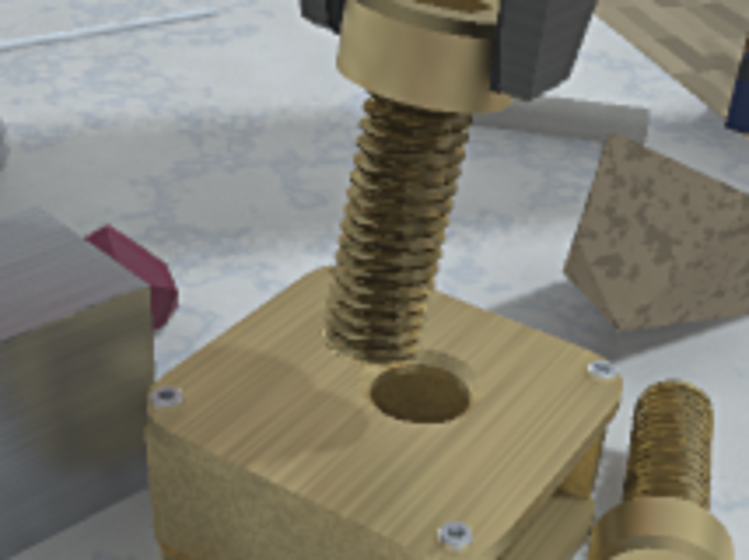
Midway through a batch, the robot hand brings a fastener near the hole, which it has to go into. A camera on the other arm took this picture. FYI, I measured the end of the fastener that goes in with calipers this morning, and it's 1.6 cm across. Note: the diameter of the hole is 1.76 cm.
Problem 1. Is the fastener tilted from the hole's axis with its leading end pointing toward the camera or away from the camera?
Toward

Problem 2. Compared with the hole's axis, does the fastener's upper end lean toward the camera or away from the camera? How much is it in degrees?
Away, 7°

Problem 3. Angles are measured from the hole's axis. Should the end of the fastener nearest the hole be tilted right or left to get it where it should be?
right

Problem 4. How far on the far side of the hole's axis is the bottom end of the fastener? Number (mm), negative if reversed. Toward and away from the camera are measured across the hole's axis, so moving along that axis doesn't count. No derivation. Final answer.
-12.5

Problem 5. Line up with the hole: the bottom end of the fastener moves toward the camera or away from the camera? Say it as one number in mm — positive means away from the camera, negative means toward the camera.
12.5
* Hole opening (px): (421, 384)
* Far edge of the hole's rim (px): (422, 355)
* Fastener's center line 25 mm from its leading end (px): (401, 194)
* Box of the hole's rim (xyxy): [370, 355, 471, 416]
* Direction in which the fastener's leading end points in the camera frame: [-0.20, 0.83, 0.52]
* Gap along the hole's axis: 16.2 mm
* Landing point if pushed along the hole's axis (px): (365, 425)
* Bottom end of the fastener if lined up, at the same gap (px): (428, 305)
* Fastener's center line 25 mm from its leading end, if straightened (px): (379, 200)
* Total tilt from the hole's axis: 10°
